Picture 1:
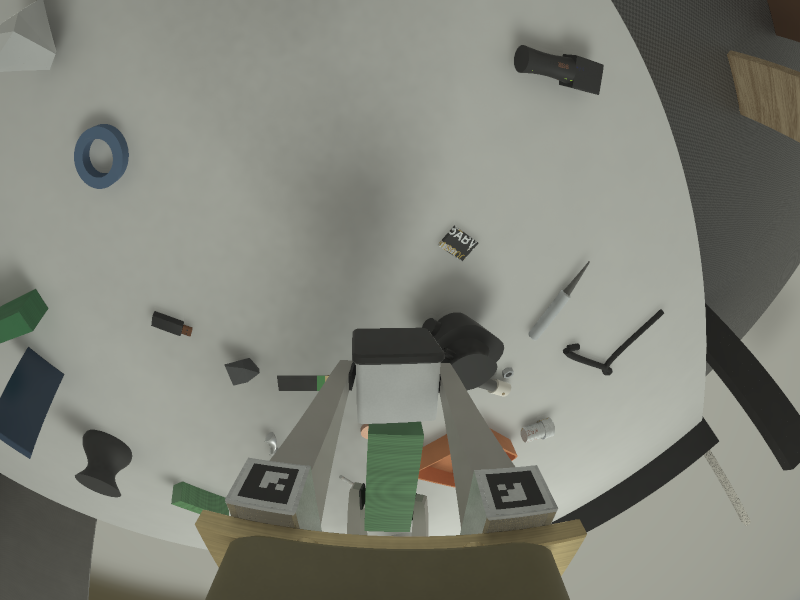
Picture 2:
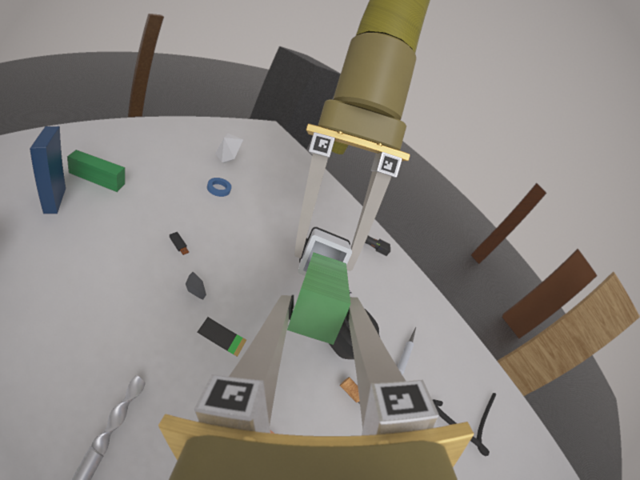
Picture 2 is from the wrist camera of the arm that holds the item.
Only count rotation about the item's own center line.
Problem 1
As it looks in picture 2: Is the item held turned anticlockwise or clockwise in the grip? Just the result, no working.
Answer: clockwise
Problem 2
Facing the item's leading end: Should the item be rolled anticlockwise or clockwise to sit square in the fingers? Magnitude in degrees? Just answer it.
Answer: 17° clockwise
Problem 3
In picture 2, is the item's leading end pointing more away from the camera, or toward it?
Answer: away
